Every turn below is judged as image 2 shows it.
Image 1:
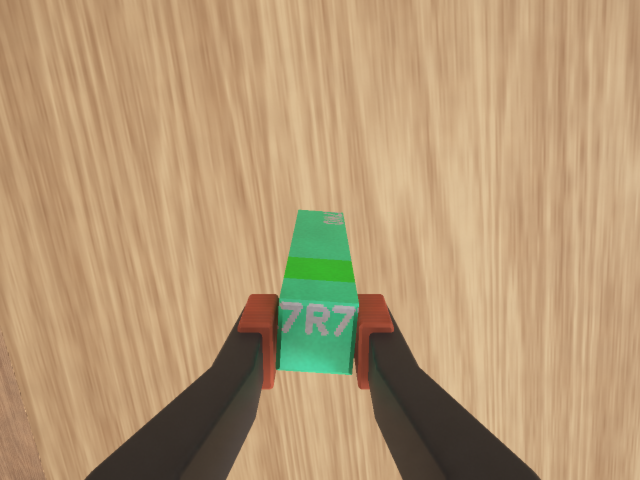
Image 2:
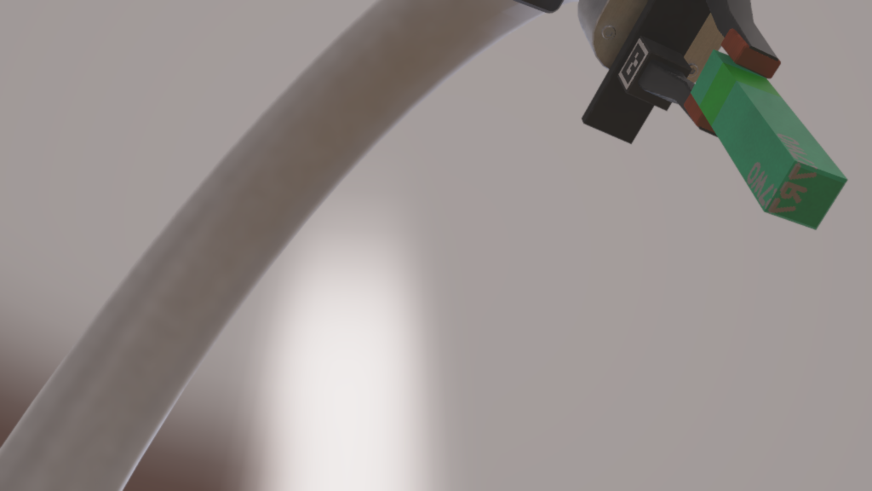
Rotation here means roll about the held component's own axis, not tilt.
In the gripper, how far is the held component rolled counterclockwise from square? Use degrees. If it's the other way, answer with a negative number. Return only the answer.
4
